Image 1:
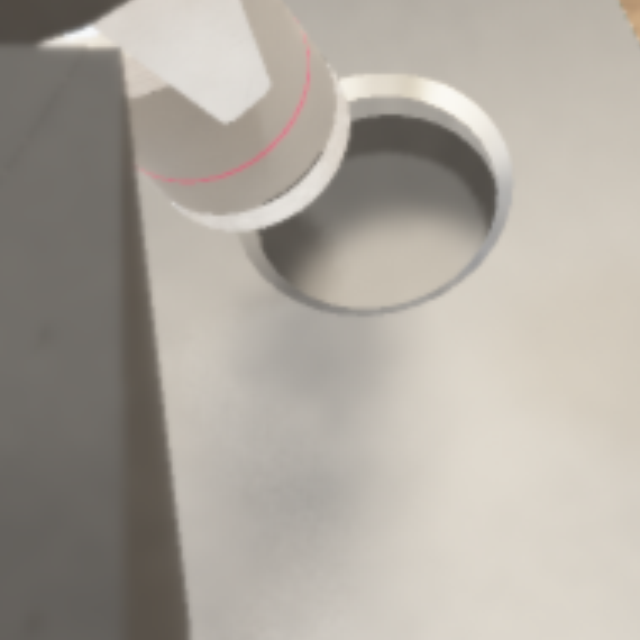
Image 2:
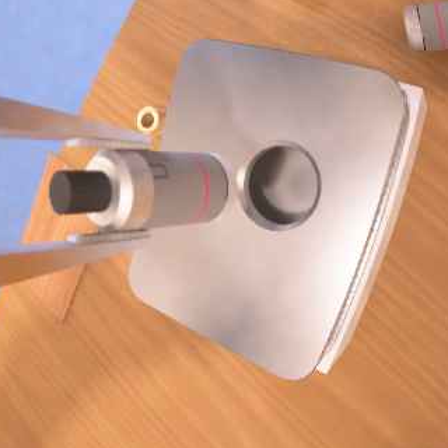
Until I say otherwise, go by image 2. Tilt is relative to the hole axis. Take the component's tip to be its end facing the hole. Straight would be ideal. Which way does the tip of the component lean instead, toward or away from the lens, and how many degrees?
Toward the lens, 12°
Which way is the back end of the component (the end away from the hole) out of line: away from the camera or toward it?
Away from the camera
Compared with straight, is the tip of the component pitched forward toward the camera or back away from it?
The tip is pitched forward toward the camera.
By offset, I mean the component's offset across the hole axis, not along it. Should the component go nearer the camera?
Yes
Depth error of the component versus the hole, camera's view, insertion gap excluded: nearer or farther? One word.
farther
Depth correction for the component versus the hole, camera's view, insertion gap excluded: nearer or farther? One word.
nearer
